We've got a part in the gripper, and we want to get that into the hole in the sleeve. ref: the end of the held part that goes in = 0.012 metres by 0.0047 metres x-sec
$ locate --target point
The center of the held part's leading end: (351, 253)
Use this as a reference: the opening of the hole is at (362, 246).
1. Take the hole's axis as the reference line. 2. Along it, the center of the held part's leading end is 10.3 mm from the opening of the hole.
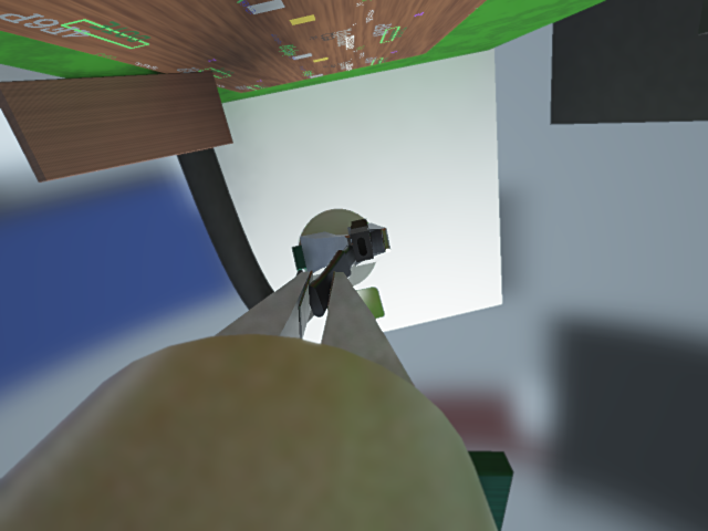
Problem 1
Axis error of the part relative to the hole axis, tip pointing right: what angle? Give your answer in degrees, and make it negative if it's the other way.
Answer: 16

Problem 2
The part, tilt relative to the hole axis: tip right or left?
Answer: Right

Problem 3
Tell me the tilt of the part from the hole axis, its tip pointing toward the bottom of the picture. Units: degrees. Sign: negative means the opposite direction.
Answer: -8

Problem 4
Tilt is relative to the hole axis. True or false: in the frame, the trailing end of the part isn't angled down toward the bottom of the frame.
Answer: False

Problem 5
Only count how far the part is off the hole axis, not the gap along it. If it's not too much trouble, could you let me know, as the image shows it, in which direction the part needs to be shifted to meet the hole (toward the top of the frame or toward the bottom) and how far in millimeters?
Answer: Toward the top of the frame, 2 mm

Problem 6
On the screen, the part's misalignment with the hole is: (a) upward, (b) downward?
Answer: (b) downward

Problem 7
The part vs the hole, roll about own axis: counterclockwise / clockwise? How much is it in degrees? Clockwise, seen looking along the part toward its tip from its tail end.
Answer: 4° counterclockwise

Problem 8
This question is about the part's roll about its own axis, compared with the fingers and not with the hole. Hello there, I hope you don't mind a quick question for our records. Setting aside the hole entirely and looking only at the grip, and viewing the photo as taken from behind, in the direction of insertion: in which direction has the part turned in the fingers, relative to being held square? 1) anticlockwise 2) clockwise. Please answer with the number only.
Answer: 1
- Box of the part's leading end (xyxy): [346, 244, 356, 261]
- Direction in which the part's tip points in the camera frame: [0.29, -0.44, 0.85]
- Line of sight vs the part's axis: 28°
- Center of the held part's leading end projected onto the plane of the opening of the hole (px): (351, 249)
